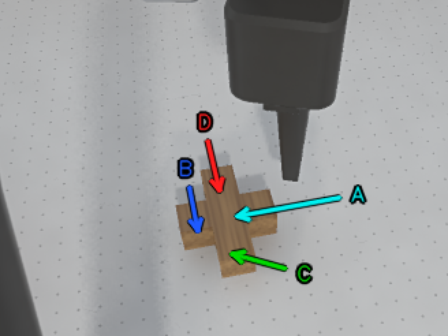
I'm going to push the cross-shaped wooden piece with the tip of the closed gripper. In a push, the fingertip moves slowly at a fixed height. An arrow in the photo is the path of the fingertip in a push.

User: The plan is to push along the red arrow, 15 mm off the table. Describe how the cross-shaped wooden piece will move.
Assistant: It slides along with almost no turn.

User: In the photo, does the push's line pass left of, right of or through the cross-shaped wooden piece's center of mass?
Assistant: Through it

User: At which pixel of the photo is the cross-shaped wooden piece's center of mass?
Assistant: (227, 219)

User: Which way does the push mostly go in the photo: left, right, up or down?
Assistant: down

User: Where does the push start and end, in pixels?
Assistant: From (207, 141) to (219, 190)
